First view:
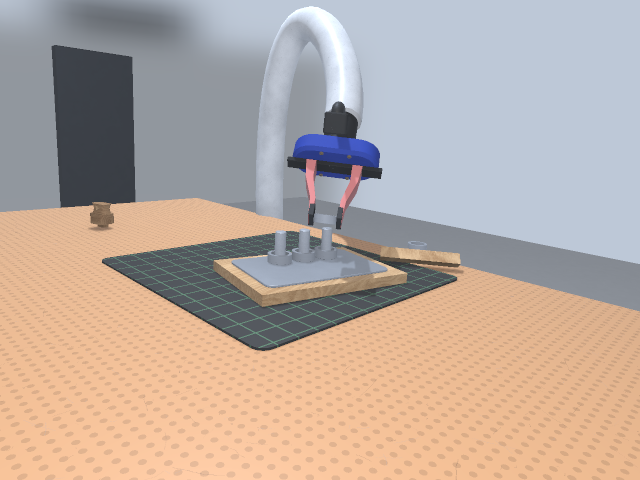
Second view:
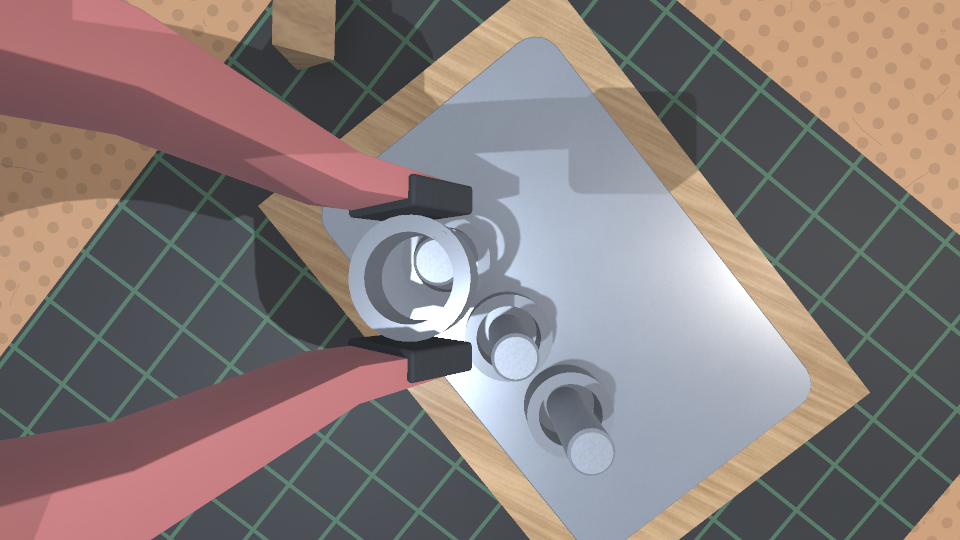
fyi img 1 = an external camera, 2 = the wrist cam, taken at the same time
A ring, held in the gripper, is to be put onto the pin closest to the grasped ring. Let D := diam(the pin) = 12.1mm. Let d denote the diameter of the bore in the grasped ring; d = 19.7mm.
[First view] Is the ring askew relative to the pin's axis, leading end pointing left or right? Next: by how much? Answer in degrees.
4 degrees left
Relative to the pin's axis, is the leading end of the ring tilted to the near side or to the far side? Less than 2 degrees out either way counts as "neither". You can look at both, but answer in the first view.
Near side
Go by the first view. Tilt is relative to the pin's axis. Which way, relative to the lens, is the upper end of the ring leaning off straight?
Away from the lens
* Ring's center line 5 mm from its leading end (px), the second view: (414, 278)
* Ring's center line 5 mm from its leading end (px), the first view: (325, 218)
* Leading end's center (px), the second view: (421, 278)
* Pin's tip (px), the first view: (327, 227)
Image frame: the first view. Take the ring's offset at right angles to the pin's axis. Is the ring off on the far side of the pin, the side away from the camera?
Yes
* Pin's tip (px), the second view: (437, 261)
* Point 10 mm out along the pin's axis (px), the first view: (328, 219)
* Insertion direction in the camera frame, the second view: [0.00, -0.04, 1.00]
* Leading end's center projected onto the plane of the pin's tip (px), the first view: (324, 227)
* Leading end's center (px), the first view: (324, 223)
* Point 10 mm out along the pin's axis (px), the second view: (433, 261)
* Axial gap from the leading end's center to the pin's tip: 5 mm
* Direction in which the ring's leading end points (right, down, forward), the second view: [0.16, 0.02, 0.99]
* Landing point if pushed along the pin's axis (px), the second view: (424, 276)
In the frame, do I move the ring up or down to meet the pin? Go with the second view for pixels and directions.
up
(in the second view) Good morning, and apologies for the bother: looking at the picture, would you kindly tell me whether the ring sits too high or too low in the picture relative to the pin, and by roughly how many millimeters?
Too low, by 4 mm
